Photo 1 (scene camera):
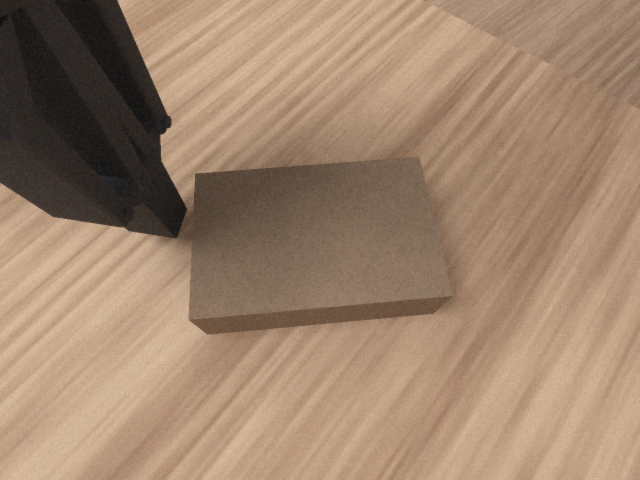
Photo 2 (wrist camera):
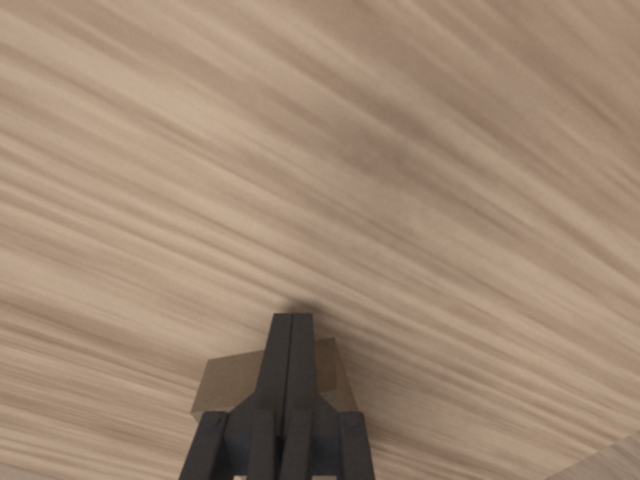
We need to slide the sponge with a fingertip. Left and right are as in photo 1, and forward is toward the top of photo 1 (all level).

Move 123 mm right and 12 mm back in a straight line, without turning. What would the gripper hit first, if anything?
The sponge
